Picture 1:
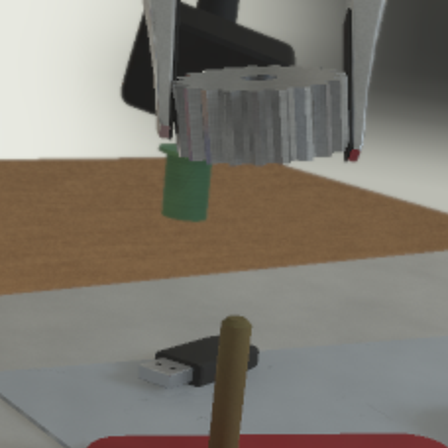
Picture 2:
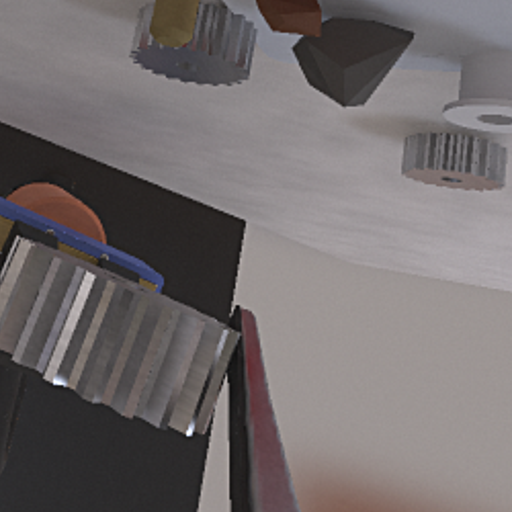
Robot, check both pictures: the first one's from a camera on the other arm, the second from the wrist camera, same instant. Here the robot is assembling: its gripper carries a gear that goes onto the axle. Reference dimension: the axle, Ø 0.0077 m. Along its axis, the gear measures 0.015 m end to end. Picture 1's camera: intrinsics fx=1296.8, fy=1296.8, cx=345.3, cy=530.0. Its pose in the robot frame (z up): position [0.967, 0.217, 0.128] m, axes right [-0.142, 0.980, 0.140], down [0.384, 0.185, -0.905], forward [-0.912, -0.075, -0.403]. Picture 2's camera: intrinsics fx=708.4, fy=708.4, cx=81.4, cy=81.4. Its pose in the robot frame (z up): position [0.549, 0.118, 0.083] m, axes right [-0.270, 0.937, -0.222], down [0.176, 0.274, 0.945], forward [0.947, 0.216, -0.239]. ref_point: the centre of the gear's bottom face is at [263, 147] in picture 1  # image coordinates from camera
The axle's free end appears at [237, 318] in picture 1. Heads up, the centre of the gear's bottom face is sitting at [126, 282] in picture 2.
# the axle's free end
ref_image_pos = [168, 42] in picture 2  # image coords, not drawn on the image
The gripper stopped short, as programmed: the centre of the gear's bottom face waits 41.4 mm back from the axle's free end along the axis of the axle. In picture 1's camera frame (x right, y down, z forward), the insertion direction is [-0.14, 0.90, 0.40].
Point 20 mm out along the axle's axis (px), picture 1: [246, 236]
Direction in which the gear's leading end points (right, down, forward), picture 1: [0.03, 0.89, 0.46]
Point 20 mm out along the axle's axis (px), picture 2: [145, 152]
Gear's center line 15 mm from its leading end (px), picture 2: [91, 371]
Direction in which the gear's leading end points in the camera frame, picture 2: [0.39, -0.90, 0.19]
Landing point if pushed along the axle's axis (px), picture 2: [173, 49]
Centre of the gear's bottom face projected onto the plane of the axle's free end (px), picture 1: [243, 322]

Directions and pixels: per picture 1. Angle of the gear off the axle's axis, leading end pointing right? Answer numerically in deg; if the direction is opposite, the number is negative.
9.7

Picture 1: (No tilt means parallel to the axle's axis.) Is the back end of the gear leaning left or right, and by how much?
Left, 9.7°

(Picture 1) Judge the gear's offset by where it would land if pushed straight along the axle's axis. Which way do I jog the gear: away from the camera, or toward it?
away

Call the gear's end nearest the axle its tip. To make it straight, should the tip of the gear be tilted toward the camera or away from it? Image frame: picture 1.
The tip should be tilted 2.9° toward the camera.

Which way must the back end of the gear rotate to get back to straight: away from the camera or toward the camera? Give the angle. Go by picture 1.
Away from the camera, 2.9°

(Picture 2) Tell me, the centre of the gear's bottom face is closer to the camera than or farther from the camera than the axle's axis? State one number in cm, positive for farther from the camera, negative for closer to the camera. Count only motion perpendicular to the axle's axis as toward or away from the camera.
0.4

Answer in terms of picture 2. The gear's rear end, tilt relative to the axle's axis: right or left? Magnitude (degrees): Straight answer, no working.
Left, 10.1°

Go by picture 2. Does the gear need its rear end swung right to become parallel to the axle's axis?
Yes

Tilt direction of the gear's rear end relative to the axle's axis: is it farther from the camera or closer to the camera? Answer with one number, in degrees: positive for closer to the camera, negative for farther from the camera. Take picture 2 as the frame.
-1.4
